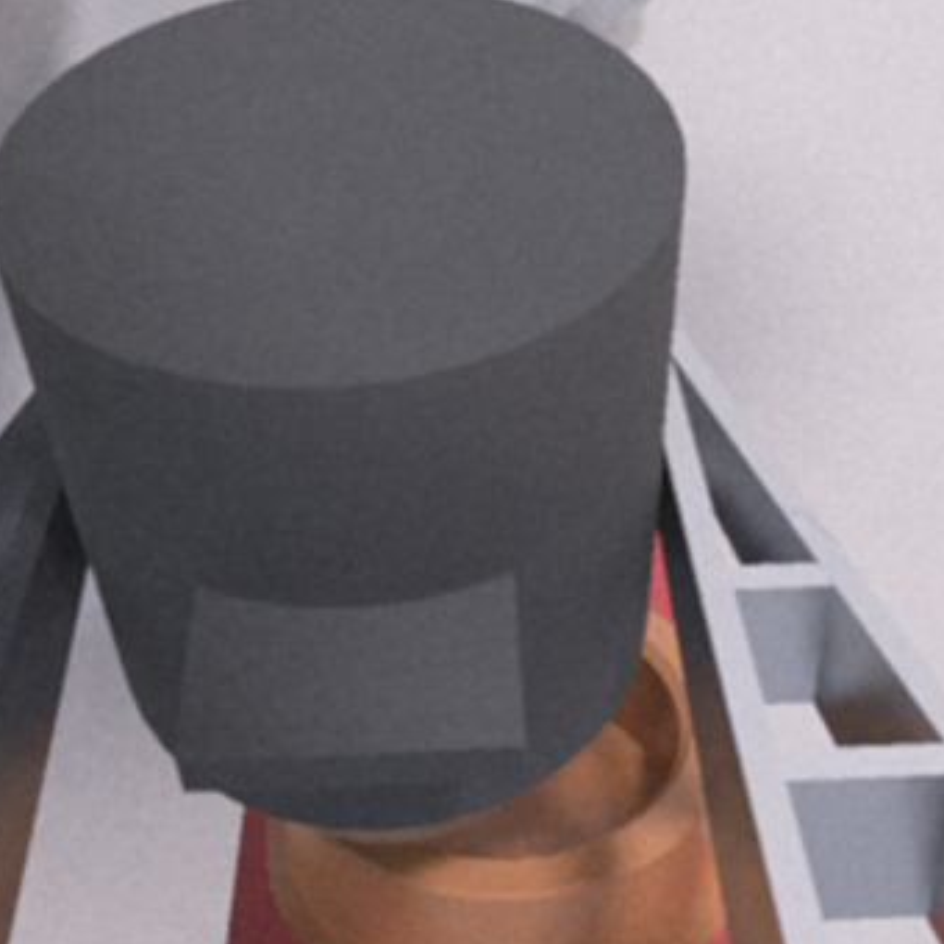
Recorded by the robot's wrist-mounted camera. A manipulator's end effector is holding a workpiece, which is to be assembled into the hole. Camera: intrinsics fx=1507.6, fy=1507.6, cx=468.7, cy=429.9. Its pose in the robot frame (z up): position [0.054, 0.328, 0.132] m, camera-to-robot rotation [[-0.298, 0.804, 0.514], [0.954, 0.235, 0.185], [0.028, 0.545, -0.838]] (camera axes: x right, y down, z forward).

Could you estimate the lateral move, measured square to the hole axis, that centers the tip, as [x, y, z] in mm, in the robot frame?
[-3.0, 8.7, -0.9]

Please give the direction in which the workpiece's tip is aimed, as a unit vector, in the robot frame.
[0.93, 0.32, -0.20]
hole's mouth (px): (502, 712)
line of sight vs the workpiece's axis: 36°

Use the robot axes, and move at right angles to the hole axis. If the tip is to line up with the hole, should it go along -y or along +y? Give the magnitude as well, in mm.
+y, 9 mm
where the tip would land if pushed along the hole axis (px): (396, 724)
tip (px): (394, 690)
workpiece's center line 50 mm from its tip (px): (342, 206)
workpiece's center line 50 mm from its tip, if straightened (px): (354, 130)
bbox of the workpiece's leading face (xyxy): [223, 560, 565, 842]
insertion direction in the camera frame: [0.03, 0.84, 0.55]

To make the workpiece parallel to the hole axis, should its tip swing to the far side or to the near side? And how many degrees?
near side, 11°
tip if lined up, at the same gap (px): (502, 678)

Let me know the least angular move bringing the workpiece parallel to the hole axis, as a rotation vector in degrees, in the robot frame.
[4, -11, 0]
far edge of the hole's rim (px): (492, 599)
